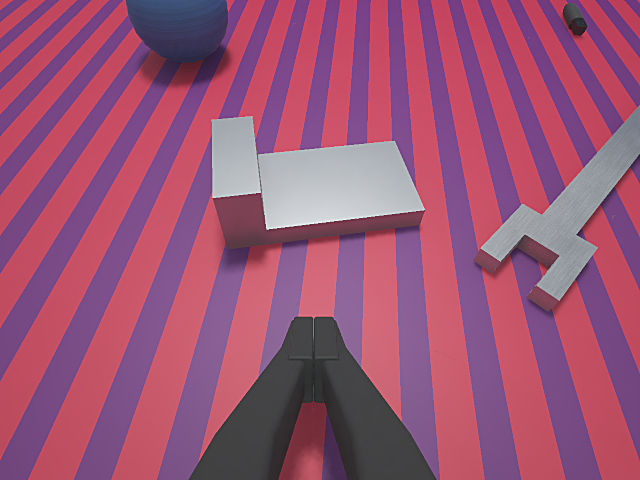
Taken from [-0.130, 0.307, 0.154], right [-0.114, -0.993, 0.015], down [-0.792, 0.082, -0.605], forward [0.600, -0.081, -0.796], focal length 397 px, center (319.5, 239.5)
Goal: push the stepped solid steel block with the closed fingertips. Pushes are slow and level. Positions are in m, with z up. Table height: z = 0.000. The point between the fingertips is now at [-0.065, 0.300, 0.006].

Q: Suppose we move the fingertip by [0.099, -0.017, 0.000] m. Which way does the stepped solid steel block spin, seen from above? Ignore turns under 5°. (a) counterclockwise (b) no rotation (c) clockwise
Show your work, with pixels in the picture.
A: The push goes from [313, 334] to [325, 163].
In the picture, it goes mostly up.
The center of mass is at [295, 185]. Projected to the push's height, it's at [295, 192].
The push's line passes right of the center of mass.
Pushing up, right of the center of mass, turns it counterclockwise.
Answer: a
